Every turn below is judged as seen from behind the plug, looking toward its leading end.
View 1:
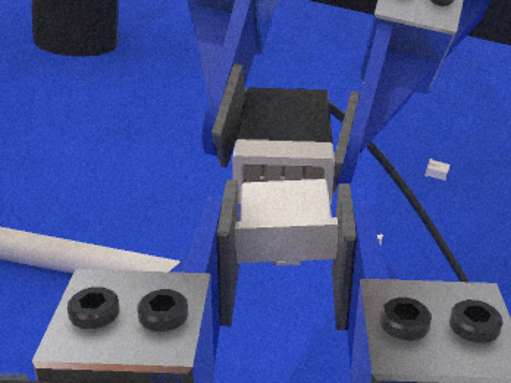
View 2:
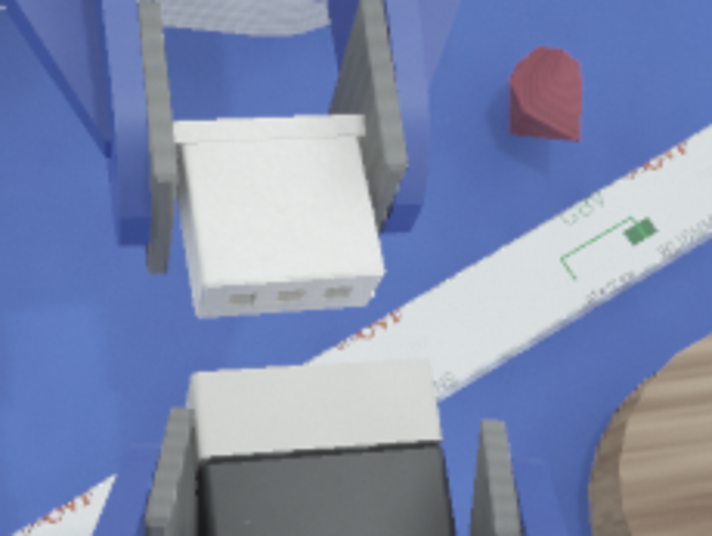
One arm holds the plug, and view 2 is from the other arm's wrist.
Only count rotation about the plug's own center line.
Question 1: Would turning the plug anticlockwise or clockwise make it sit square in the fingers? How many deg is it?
Clockwise, 3.6 degrees
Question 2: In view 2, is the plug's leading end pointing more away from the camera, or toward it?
Toward
